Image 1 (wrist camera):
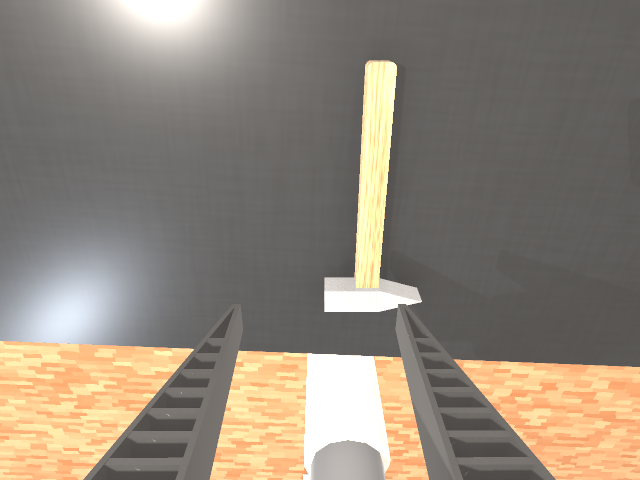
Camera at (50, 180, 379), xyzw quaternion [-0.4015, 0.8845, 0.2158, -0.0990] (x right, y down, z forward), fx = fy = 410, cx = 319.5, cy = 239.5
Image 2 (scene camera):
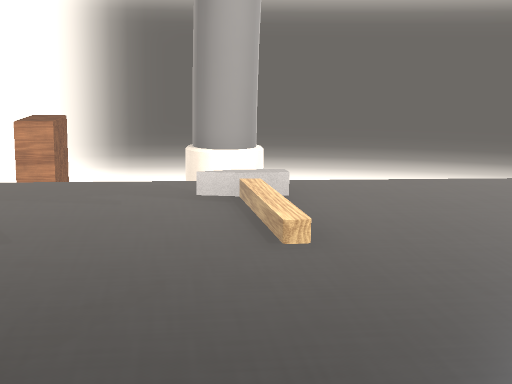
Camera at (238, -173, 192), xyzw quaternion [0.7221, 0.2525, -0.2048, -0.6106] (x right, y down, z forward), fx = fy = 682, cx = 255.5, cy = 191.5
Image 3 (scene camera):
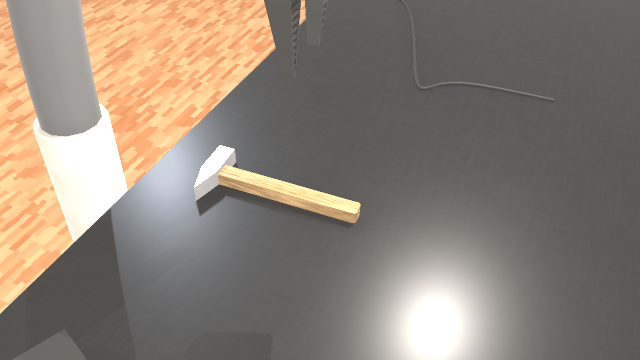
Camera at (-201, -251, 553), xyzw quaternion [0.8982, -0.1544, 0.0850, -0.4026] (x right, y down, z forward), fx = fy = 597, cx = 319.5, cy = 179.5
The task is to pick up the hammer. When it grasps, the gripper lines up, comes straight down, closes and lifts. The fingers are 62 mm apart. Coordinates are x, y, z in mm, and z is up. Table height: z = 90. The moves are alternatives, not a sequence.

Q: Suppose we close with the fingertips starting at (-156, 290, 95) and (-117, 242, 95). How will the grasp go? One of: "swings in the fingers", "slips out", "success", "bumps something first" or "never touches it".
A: success

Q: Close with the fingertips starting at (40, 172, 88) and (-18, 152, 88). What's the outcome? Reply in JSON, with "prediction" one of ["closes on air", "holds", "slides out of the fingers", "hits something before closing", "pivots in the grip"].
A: {"prediction": "hits something before closing"}
